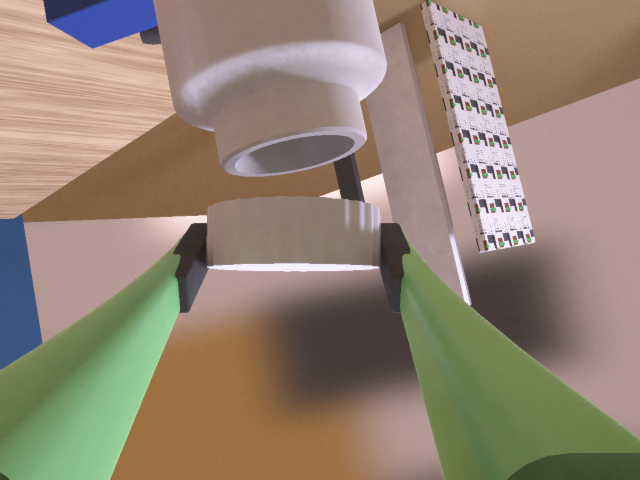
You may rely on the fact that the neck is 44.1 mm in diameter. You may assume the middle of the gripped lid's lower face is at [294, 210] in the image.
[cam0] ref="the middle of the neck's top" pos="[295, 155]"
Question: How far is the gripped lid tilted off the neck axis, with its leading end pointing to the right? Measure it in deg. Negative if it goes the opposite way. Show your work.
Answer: Leading end at [294, 210]
10 mm back along its center line: [294, 244]
If it were straight, that would be at [301, 243]
The difference has a component of 6.9 px to the left
At about 3.37 px/mm, that's 6.9 / 3.37 = 2.0 mm
Its back end leans asin(2.0 / 10) = 12° that way, so its leading end points to the right
Answer: 12
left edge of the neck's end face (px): [225, 170]
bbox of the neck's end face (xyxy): [224, 131, 364, 176]
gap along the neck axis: 15.7 mm
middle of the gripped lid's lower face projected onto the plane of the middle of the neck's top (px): [283, 160]
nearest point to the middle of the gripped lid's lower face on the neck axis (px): [305, 207]
